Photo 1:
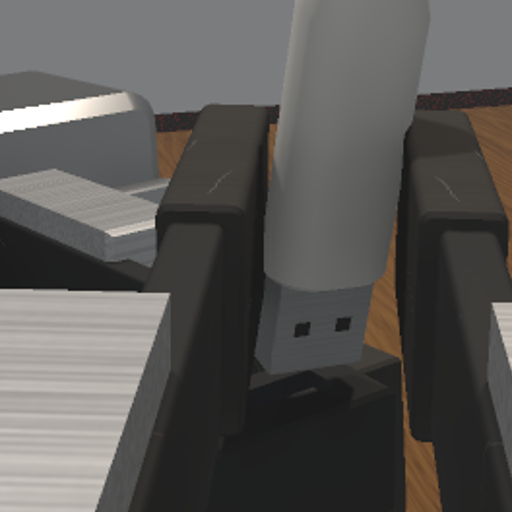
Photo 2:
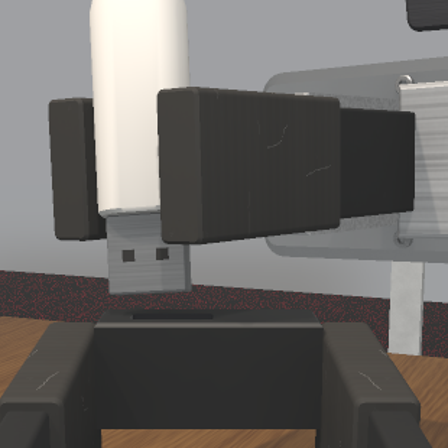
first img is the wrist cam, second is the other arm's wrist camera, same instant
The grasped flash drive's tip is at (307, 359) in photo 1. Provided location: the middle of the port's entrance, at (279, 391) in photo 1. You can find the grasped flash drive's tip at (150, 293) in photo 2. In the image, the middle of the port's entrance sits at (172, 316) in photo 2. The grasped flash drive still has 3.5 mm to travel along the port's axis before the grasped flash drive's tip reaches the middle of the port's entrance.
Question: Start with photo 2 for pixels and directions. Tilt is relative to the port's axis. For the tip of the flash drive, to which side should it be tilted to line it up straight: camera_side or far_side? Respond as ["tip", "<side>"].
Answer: ["tip", "far_side"]
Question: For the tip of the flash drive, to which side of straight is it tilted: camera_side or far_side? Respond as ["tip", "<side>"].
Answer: ["tip", "camera_side"]
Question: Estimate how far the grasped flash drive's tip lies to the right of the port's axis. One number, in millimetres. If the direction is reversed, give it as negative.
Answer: -3.3
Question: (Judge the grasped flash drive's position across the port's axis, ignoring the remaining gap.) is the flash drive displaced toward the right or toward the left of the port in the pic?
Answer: toward the left
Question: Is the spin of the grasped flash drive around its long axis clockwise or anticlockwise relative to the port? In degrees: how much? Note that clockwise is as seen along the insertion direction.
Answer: 11° clockwise
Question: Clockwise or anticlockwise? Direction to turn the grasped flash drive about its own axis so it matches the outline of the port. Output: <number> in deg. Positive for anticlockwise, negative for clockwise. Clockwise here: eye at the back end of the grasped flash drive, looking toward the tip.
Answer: 11
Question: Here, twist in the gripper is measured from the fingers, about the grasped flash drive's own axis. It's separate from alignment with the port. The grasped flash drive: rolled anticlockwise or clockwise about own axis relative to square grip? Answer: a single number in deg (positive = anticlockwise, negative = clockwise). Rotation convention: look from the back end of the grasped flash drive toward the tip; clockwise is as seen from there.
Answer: 28
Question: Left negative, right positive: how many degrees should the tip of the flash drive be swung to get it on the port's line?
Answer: -2°
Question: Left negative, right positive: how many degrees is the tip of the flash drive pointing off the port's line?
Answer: 2°
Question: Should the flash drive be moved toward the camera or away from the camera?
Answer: toward the camera
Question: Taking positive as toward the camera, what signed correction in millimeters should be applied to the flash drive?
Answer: +1.2 mm
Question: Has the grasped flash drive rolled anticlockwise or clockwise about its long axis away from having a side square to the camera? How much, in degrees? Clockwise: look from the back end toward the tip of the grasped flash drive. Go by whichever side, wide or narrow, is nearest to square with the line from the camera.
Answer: 14° clockwise
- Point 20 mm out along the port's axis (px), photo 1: (277, 229)
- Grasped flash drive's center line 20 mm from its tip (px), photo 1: (332, 205)
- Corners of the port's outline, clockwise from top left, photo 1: (222, 399), (309, 369), (335, 384), (247, 415)
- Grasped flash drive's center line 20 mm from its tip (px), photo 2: (144, 162)
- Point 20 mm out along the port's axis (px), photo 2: (171, 183)
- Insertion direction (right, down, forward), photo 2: [0.00, 0.98, 0.18]
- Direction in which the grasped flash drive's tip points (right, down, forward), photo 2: [0.04, 1.00, 0.01]
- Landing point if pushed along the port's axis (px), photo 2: (151, 315)
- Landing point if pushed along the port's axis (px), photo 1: (307, 386)
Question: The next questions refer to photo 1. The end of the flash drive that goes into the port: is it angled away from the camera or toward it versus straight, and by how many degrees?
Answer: Away from the camera, 7°
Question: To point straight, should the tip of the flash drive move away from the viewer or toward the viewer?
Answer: toward
